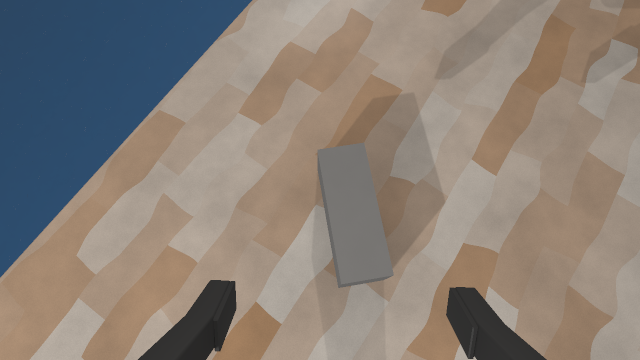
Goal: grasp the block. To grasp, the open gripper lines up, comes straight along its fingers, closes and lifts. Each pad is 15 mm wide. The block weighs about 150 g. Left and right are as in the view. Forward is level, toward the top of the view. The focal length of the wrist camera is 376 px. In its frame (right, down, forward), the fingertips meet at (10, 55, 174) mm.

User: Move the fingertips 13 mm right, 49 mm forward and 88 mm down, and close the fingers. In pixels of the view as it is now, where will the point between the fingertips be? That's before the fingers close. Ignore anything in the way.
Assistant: (351, 231)

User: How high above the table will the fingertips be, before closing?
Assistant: 40 mm

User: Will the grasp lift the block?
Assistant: Yes.
